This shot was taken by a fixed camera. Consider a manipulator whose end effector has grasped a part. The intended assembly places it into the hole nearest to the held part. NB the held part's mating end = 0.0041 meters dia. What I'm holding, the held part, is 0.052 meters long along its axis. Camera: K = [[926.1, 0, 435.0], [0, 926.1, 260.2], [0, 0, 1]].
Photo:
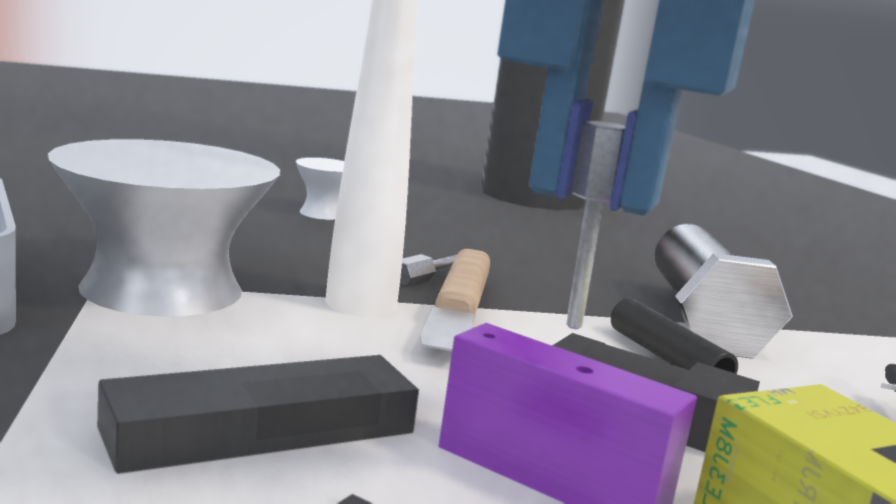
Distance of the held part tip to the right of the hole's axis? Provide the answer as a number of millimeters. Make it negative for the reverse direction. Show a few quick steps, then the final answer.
Tip at [573, 327], hole at [584, 369]
Gap along the axis ≈ 11.3 mm
Pushed straight in, it lands at [566, 368]
Its miss has a component of 18.3 px left
Scale that way ≈ 3.95 px/mm
Offset = 18.3 / 3.95 = 4.6 mm
=> -4.6

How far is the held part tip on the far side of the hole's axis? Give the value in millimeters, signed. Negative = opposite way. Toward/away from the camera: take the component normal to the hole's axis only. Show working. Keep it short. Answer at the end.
Tip at [573, 327], hole at [584, 369]
Gap along the axis ≈ 11.3 mm
Pushed straight in, it lands at [566, 368]
Its miss has a component of 2.2 px to the near side
Scale that way ≈ 1.43 px/mm
Offset = 2.2 / 1.43 = 1.5 mm
=> -1.5

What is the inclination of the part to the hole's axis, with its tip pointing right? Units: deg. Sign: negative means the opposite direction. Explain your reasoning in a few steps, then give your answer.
Tip at [573, 327]
50 mm back along its center line: [606, 131]
If it were straight, that would be at [609, 131]
The difference has a component of 2.9 px left
At about 4.26 px/mm, that's 2.9 / 4.26 = 0.7 mm
Its rear end leans asin(0.7 / 50) = 1° that way, so its tip points right
=> 1

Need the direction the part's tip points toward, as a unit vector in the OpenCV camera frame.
[-0.11, 0.95, 0.28]
